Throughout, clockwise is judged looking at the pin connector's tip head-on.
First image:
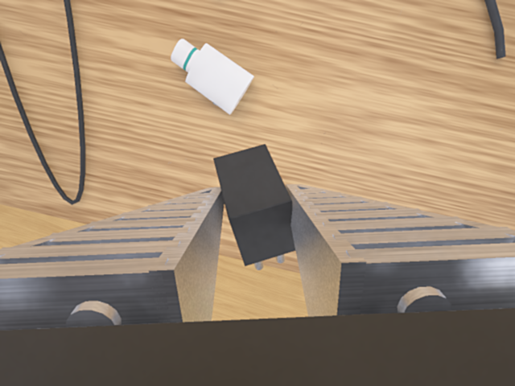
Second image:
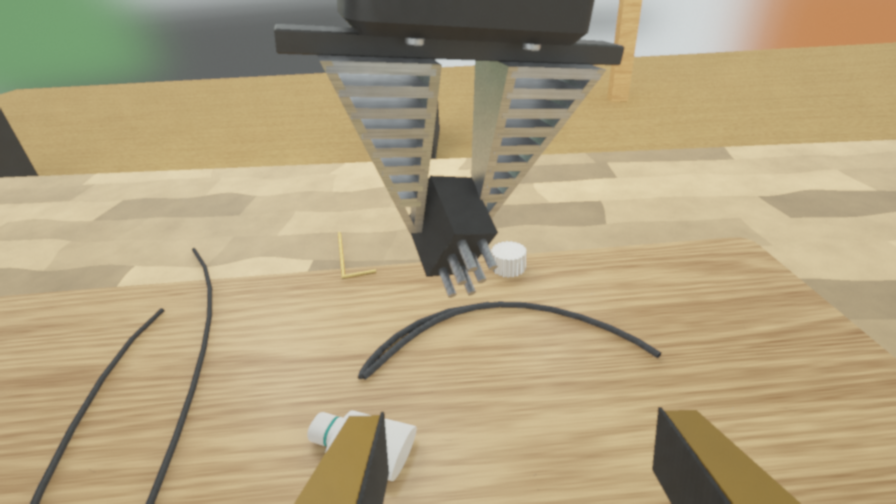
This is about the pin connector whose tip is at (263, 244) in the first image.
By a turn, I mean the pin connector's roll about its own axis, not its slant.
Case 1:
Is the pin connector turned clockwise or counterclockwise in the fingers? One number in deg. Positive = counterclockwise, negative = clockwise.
-13.0

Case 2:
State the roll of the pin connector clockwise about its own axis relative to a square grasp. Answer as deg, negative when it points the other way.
13.0
